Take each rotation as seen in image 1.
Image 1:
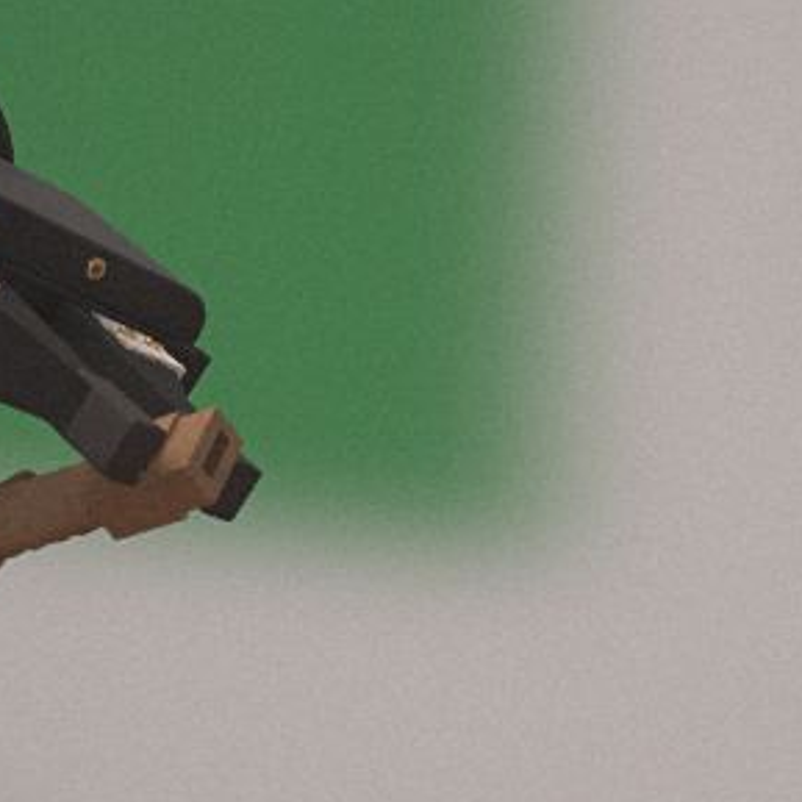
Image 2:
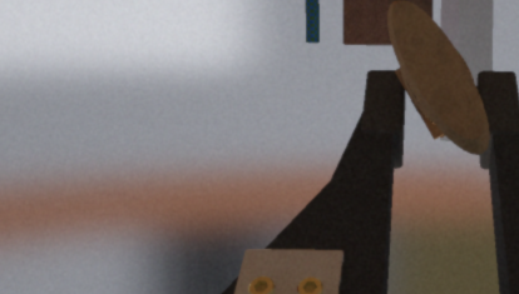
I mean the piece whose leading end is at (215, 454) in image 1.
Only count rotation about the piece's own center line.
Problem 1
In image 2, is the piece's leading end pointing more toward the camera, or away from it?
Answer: Away

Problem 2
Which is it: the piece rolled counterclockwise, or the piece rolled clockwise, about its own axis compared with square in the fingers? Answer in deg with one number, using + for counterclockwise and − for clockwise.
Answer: -30
